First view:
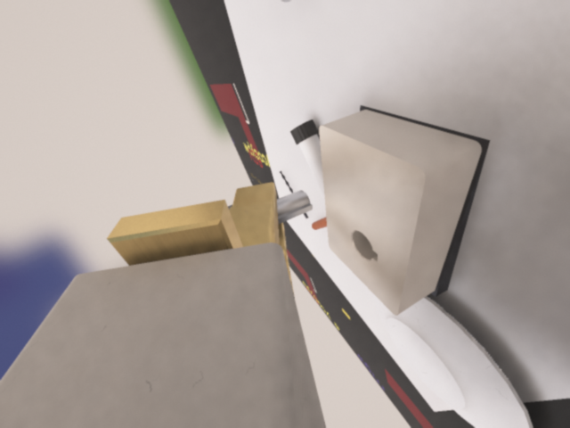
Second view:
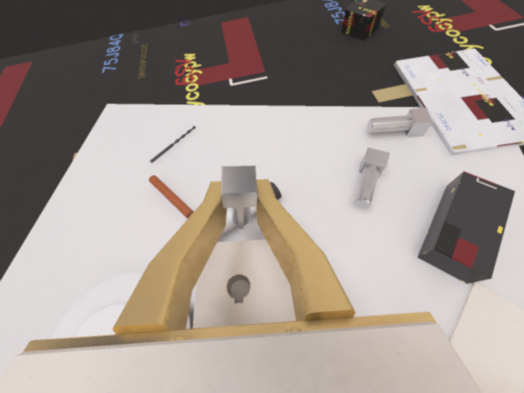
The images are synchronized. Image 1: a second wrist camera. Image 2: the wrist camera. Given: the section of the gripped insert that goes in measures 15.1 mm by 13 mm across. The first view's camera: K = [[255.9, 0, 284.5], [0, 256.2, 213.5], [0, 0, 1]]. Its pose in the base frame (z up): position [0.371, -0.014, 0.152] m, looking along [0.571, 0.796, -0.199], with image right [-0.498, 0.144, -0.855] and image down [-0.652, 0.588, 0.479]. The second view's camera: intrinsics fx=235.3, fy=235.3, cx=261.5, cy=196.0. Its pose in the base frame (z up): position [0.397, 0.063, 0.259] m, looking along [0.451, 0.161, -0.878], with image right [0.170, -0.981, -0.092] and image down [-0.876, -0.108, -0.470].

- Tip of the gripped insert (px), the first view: [305, 199]
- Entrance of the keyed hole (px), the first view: [362, 245]
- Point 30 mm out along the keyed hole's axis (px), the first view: [306, 275]
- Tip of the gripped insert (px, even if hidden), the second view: [241, 217]
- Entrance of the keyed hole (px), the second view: [238, 286]
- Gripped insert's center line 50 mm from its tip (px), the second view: [238, 179]
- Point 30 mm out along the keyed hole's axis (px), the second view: [234, 277]
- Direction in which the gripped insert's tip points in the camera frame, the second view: [-0.06, 0.47, 0.88]
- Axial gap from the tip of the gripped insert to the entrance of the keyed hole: 3.6 mm
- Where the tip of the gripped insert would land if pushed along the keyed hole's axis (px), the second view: [241, 219]
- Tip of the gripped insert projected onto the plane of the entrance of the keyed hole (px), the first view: [310, 197]

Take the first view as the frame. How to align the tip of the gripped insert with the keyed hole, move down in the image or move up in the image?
Down

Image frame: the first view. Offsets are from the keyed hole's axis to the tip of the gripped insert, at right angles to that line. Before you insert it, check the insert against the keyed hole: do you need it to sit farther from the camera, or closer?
Closer

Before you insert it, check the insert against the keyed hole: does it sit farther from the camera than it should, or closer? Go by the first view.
Farther

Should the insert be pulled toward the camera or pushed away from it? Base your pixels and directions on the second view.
pulled

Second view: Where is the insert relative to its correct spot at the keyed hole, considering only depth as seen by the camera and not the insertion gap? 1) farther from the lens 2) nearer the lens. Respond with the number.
1
